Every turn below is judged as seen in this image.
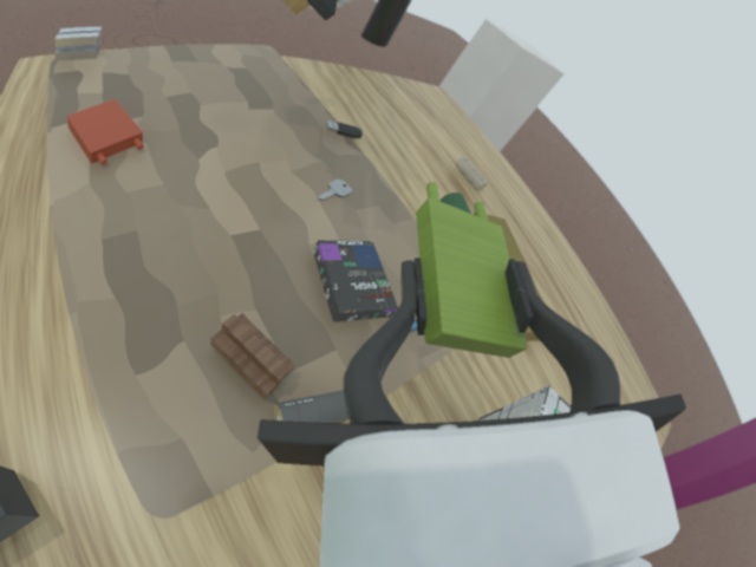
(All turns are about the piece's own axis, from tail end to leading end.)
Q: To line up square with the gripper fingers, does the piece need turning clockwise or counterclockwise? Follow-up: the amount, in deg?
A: counterclockwise, 26°
